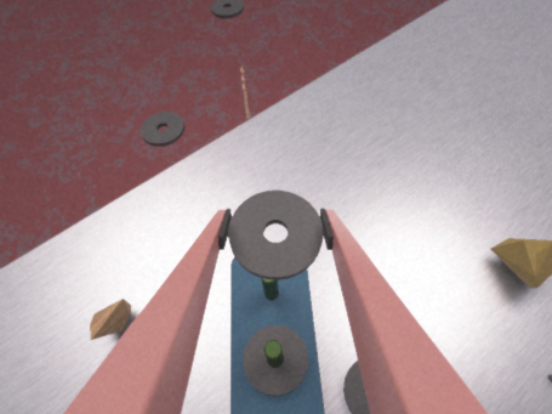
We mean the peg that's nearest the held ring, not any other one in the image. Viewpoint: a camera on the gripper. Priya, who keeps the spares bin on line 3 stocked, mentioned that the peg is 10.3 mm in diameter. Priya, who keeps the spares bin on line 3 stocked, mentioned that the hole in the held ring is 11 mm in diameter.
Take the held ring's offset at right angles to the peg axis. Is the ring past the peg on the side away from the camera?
No

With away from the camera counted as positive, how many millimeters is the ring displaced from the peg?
-9.5 mm

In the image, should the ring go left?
Yes

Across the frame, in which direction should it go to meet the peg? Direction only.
left

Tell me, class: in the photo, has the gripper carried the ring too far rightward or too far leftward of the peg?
It has carried it too far rightward.
